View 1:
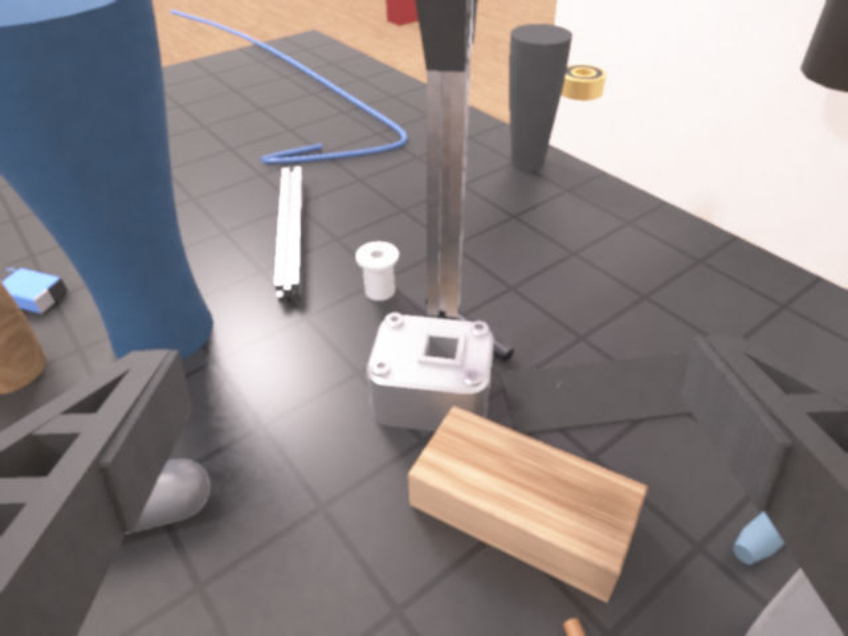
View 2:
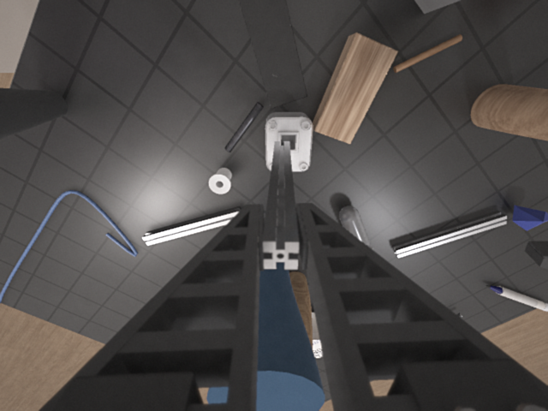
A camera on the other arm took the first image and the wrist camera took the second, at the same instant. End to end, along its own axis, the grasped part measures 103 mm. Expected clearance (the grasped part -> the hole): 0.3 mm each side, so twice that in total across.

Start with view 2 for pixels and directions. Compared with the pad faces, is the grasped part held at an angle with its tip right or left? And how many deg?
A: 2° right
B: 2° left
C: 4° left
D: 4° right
D
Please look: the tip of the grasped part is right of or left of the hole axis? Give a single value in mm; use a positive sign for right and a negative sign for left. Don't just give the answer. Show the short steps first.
Tip at (282, 148), hole at (288, 142)
Gap along the axis ≈ 13.7 mm
Pushed straight in, it lands at (281, 143)
Its miss has a component of 6.9 px left
Scale that way ≈ 1.38 px/mm
Offset = 6.9 / 1.38 = 5.0 mm
So: -5.0
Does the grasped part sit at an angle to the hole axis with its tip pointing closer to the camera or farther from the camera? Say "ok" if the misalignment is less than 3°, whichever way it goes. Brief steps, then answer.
Tip at (282, 148)
50 mm back along its center line: (281, 179)
If it were straight, that would be at (285, 179)
The difference has a component of 1.2 px closer to the camera
At about 1.88 px/mm, that's 1.2 / 1.88 = 0.6 mm
Its tail end leans asin(0.6 / 50) = 1° that way, so its tip points farther from the camera
So: ok
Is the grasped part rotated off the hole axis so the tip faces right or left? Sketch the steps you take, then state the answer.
Tip at (282, 148)
50 mm back along its center line: (281, 179)
If it were straight, that would be at (285, 179)
The difference has a component of 3.7 px left
At about 2.07 px/mm, that's 3.7 / 2.07 = 1.8 mm
Its tail end leans asin(1.8 / 50) = 2° that way, so its tip points right
So: right
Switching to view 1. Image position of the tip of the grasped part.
(443, 306)
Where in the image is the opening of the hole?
(441, 345)
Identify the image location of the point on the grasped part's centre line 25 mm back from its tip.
(445, 244)
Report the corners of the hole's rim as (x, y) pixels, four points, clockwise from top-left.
(429, 333), (459, 336), (455, 358), (424, 354)
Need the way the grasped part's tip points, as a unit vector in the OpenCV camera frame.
[0.00, 0.76, 0.65]
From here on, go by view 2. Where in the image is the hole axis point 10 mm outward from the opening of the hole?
(289, 146)
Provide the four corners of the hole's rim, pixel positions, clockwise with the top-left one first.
(281, 135), (295, 135), (295, 149), (281, 150)
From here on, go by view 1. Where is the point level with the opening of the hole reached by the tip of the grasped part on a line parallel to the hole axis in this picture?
(443, 335)
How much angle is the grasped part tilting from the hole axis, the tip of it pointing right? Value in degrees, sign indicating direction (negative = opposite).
-1
